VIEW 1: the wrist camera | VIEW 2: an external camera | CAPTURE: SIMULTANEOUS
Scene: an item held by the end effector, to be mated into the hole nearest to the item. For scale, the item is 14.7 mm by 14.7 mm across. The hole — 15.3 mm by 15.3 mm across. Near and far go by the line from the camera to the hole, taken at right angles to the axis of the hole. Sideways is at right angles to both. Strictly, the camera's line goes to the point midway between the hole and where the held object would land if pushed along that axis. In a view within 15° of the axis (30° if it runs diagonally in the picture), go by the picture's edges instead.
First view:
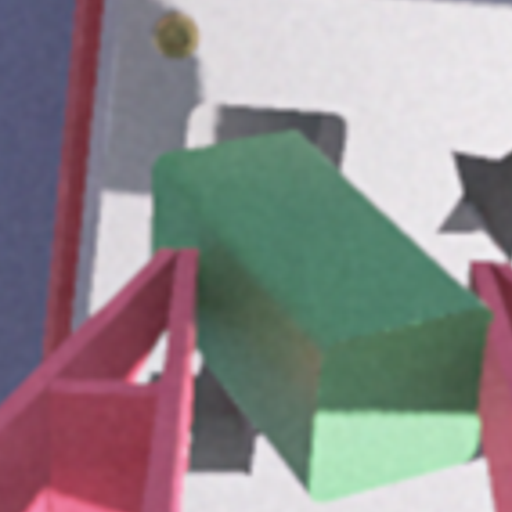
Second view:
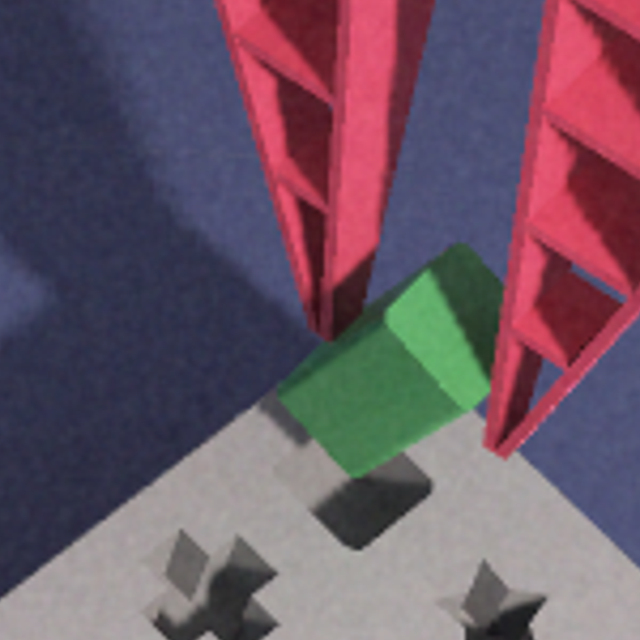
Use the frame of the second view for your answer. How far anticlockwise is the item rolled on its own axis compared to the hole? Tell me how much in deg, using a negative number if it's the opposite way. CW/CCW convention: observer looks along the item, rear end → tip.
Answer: 6

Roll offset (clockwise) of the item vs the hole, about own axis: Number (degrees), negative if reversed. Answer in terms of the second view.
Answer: -6

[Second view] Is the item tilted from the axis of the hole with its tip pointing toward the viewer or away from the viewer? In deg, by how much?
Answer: away, 10°

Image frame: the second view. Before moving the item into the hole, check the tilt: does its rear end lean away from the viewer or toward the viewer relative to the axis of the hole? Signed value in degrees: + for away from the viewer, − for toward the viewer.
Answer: -10

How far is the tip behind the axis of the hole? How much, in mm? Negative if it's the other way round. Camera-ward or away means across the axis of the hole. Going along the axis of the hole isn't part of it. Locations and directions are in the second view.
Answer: 3.2
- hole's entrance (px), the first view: x=261, y=181
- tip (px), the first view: x=226, y=214
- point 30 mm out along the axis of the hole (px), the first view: x=316, y=338
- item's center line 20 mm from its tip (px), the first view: x=332, y=330
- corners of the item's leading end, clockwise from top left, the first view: x=151, y=154, x=305, y=127, x=294, y=269, x=148, y=300
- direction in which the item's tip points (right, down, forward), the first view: [-0.45, -0.45, 0.77]
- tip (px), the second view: x=351, y=399
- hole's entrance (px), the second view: x=353, y=478
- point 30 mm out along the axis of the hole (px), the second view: x=412, y=346
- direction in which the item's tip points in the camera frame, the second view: [-0.39, 0.17, 0.90]
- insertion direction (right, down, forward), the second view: [-0.21, 0.43, 0.88]
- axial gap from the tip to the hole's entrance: 10.7 mm
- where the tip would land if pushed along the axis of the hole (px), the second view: x=332, y=444
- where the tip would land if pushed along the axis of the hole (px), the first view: x=212, y=165
